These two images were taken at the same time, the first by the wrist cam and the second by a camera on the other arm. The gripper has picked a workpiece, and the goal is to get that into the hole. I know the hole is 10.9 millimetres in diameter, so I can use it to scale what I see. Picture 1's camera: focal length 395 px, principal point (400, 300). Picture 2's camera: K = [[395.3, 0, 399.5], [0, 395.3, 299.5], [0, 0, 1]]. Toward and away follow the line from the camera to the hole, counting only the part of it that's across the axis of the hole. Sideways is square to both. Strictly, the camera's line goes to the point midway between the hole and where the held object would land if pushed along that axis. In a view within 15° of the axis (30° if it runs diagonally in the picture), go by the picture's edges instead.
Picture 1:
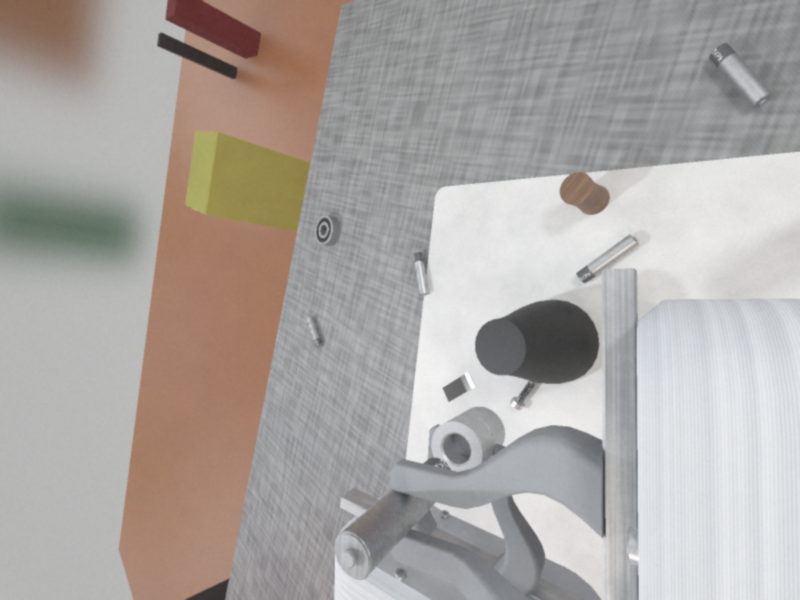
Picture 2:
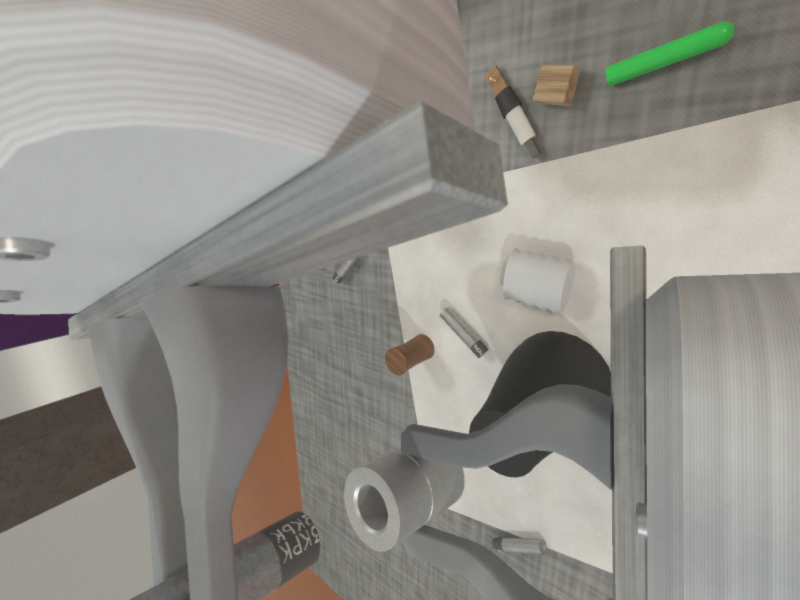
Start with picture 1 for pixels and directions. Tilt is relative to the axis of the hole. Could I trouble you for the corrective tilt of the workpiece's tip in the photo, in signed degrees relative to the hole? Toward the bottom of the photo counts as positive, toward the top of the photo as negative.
+4.0°
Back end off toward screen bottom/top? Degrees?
Toward screen bottom, 4.0°
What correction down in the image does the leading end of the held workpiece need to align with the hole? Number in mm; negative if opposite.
-1.3
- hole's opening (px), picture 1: (455, 449)
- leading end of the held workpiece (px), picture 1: (438, 473)
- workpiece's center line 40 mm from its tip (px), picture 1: (362, 546)
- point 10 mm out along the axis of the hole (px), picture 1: (444, 458)
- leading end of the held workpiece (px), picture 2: (305, 536)
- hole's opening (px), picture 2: (370, 508)
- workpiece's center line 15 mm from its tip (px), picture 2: (237, 577)
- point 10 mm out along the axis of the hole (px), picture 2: (338, 526)
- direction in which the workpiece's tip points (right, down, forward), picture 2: [0.61, -0.01, 0.79]
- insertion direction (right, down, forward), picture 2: [0.67, -0.02, 0.74]
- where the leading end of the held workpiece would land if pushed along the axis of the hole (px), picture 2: (372, 499)
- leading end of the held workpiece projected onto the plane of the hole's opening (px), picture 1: (462, 454)
